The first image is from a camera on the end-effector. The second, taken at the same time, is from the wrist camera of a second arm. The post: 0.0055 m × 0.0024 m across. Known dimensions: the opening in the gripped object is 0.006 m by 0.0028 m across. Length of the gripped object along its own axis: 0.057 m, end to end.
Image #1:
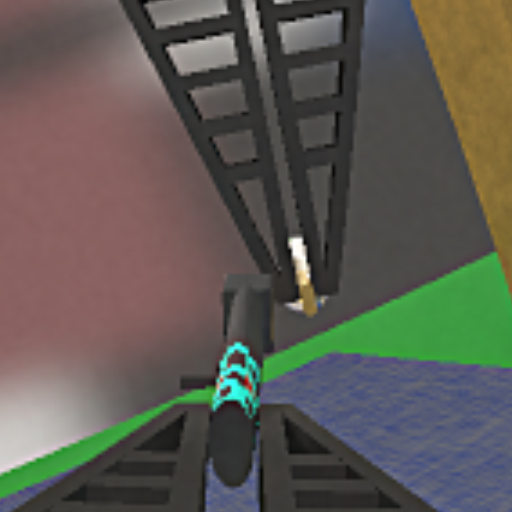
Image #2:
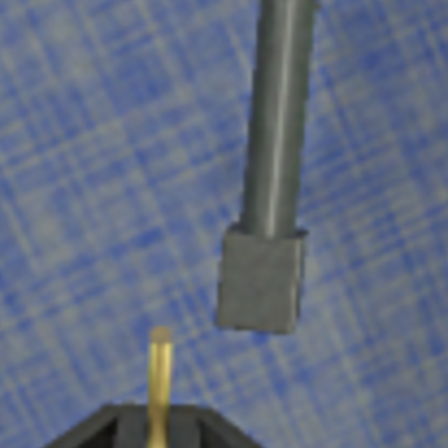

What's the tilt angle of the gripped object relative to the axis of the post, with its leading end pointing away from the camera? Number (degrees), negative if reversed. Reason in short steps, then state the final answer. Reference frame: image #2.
If it were straight, the gripped object would be seen about 70° from end-on
It's seen about 80° from end-on
Its back end leans 80 - 70 = 10° further from the camera, so its leading end points nearer to the camera
So: -10
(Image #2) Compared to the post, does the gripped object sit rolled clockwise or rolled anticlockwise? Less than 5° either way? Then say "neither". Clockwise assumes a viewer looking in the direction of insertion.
Clockwise
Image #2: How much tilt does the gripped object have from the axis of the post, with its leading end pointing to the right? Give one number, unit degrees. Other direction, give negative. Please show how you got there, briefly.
Leading end at (258, 323)
30 mm back along its center line: (285, 36)
If it were straight, that would be at (271, 37)
The difference has a component of 15.9 px to the right
At about 9.85 px/mm, that's 15.9 / 9.85 = 1.6 mm
Its back end leans asin(1.6 / 30) = 3° that way, so its leading end points to the left
So: -3
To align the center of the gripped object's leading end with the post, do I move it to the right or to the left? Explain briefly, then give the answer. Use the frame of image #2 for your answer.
Leading end at (258, 323), post at (161, 335)
Gap along the axis ≈ 2.3 mm
Pushed straight on, it lands at (257, 343)
Its miss has a component of 96.3 px to the right
Scale that way ≈ 9.46 px/mm
Offset = 96.3 / 9.46 = 10.2 mm
So: Left
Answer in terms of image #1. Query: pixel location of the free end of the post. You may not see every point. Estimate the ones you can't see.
(308, 300)
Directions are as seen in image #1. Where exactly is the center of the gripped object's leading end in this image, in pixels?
(250, 304)
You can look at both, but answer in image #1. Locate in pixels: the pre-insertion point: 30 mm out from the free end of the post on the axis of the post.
(317, 326)
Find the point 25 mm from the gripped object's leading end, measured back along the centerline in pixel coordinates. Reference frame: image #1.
(243, 354)
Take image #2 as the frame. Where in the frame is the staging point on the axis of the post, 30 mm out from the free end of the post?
(168, 54)
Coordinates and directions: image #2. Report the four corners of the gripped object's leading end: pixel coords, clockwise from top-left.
(225, 310), (299, 318), (293, 336), (213, 327)
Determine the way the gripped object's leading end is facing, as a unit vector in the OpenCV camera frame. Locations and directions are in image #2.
[-0.09, 0.99, 0.07]
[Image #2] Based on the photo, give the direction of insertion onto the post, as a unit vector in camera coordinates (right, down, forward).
[-0.02, 0.97, 0.24]
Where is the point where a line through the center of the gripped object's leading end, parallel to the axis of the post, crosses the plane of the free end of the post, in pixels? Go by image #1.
(250, 302)
